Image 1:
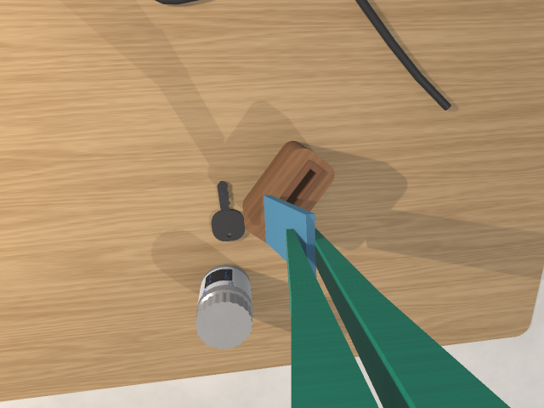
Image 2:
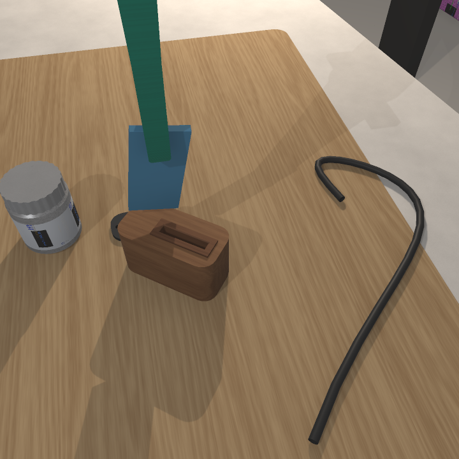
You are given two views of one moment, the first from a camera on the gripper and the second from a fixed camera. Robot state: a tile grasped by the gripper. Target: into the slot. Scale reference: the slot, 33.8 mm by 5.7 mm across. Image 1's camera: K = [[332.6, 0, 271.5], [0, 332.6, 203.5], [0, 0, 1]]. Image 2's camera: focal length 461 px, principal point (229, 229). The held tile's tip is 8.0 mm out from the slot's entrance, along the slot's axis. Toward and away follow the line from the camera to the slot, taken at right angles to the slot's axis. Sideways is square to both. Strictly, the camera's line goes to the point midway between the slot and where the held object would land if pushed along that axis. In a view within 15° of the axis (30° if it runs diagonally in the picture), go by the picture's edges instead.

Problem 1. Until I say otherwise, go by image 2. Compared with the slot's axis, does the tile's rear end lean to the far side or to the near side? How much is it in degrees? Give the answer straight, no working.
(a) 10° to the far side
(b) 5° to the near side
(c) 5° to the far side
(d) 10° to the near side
d
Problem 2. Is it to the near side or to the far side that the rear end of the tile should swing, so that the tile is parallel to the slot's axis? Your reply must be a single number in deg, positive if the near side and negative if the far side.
-10
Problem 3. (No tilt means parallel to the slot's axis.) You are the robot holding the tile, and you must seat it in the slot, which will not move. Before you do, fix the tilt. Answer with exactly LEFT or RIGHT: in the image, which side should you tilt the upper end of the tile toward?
LEFT
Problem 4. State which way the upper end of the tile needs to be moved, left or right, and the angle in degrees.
Left, 9 degrees
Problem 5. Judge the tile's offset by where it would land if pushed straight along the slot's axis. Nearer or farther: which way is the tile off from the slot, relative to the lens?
Farther
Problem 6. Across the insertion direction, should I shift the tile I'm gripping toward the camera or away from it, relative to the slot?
I should shift it toward the camera.
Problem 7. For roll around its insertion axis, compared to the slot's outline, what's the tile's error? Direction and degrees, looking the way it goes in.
Counterclockwise 37°
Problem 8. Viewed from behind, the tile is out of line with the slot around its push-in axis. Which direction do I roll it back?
Clockwise
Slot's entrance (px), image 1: (299, 190)
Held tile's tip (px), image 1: (268, 218)
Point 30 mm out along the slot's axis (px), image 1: (308, 203)
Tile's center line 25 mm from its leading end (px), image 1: (279, 226)
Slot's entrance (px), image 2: (183, 236)
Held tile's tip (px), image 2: (153, 206)
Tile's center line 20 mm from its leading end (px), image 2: (155, 189)
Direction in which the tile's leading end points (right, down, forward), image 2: [-0.19, 0.51, 0.84]
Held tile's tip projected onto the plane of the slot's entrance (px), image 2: (154, 214)
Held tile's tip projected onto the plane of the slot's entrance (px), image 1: (266, 214)
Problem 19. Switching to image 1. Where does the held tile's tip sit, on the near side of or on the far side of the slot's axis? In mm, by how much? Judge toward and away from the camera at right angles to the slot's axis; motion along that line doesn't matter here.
Far side, 5.9 mm
